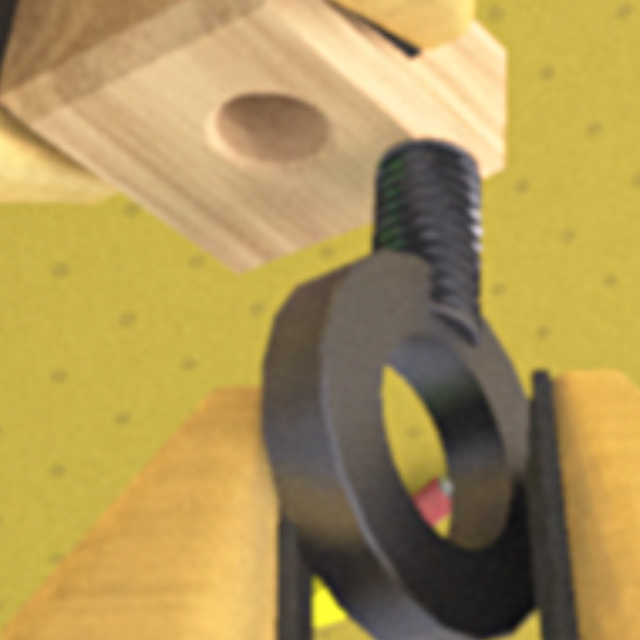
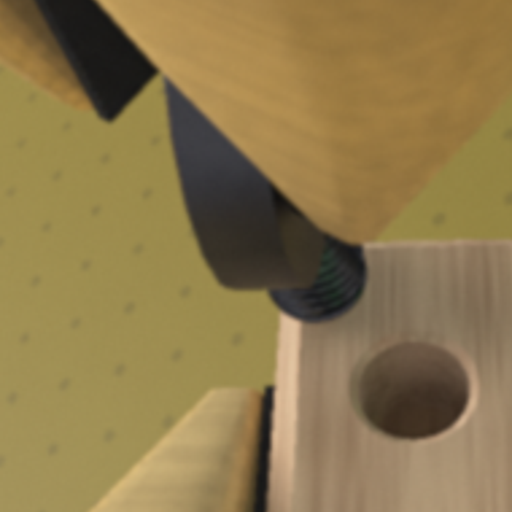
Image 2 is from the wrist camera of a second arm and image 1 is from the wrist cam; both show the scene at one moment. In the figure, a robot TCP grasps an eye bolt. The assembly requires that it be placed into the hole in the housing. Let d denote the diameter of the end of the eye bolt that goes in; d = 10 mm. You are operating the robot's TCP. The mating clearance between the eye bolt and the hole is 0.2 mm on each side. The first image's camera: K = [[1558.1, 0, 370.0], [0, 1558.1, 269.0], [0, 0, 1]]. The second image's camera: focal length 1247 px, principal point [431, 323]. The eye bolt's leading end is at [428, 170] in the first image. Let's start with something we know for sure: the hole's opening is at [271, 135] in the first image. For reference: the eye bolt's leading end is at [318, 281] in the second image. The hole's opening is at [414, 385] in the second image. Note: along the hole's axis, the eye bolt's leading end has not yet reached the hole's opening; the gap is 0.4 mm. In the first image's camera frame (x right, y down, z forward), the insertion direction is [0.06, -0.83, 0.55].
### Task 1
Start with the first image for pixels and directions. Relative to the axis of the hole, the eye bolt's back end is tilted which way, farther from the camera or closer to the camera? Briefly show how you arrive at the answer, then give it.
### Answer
If it were straight, the eye bolt would be seen about 53° from end-on
It's seen about 49° from end-on
Its back end leans 53 - 49 = 4° closer to the camera, so its leading end points farther from the camera
=> Closer
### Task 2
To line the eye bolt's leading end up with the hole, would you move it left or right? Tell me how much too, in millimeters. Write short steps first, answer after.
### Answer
Leading end at [428, 170], hole at [271, 135]
Gap along the axis ≈ 0.4 mm
Pushed straight in, it lands at [428, 166]
Its miss has a component of 159.4 px right
Scale that way ≈ 11.02 px/mm
Offset = 159.4 / 11.02 = 14.5 mm
=> 14.5 mm left
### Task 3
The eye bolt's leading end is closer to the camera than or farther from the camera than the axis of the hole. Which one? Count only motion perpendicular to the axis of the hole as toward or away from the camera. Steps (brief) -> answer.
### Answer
The first image: leading end at [428, 170], hole at [271, 135]
The second image: leading end at [318, 281], hole at [414, 385]
Let g be the gap along the axis, d the offset away from the first image's camera, and s the offset to the right in the first image
s ≈ 14.5 mm
In the first image it looks 1.4 mm out along the axis: 0.79 g + 0.61 d - 0.04 s = 1.4
In the second image it looks -8.5 mm across the axis (right is positive): 0.7 d - 0.71 s = -8.5
Solving: g = 0.5 mm, d = 2.6 mm
=> Farther
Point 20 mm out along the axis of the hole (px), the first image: [248, 324]
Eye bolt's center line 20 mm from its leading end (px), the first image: [421, 350]
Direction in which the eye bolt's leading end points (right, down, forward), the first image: [0.05, -0.79, 0.61]
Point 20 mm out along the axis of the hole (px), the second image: [404, 258]
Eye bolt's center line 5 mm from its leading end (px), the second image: [309, 253]
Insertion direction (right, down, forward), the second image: [0.02, 0.54, 0.84]
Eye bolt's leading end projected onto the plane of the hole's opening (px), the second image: [318, 283]
